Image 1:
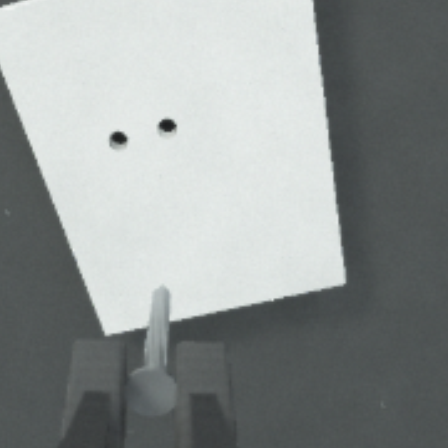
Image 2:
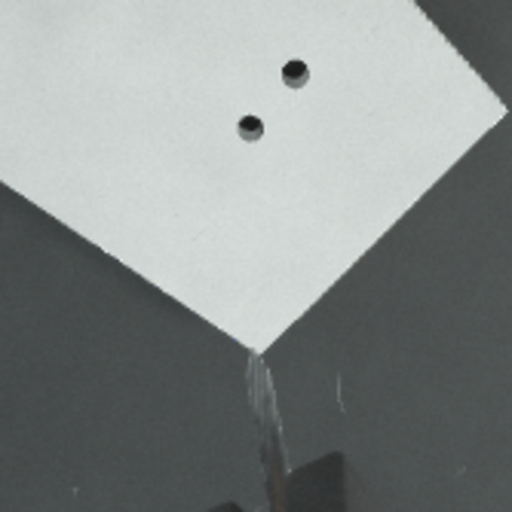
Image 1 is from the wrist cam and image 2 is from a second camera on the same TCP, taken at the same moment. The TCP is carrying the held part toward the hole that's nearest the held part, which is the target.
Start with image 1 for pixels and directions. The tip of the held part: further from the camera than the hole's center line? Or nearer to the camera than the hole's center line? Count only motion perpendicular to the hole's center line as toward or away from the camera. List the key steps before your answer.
Image 1: leading end at (162, 285), hole at (167, 128)
Image 2: leading end at (253, 349), hole at (250, 128)
Let g be the gap along the axis, d the offset away from image 1's camera, and s the offset to the right in image 1
s ≈ 0.2 mm
In image 1 it looks 29.4 mm out along the axis: 0.3 g + 0.95 d = 29.4
In image 2 it looks 30.3 mm out along the axis: 0.37 g - 0.8 d + 0.47 s = 30.3
Solving: g = 88.3 mm, d = 3.1 mm
Final answer: Further

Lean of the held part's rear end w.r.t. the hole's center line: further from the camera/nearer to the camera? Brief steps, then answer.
If it were straight, the held part would be seen about 30° from end-on
It's seen about 22° from end-on
Its rear end leans 30 - 22 = 8° nearer to the camera, so its leading end points further from the camera
Final answer: Nearer
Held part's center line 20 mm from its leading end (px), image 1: (158, 329)
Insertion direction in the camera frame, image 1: [-0.01, -0.61, 0.79]
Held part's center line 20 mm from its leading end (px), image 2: (271, 446)
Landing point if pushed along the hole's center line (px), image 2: (242, 117)
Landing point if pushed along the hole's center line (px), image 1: (167, 138)
